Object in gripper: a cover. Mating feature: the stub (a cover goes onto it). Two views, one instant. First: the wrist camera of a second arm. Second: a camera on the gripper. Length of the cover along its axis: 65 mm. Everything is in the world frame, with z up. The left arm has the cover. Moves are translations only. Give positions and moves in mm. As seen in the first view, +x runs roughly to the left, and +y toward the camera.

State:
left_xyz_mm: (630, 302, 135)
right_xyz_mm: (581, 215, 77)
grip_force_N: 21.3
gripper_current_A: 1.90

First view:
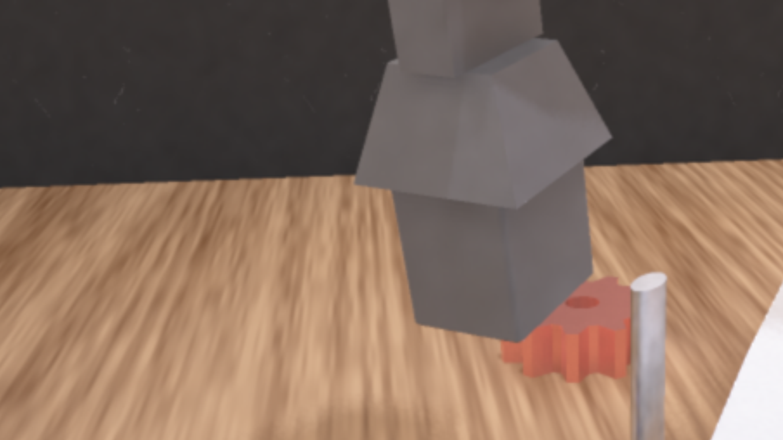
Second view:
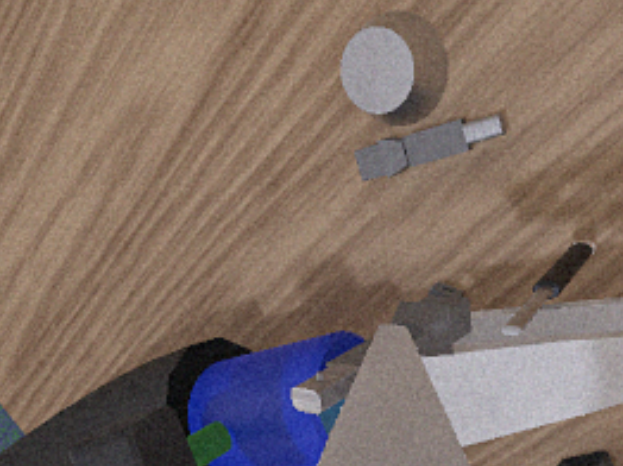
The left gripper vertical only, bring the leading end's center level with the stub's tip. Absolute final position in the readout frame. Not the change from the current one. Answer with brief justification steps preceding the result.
Now at (630, 302, 135)
Move by (0, 0, -3)
x: 630 + 0 = 630
y: 302 + 0 = 302
z: 135 - 3 = 132
So: (630, 302, 132)
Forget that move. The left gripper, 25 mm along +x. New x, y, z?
(655, 302, 135)
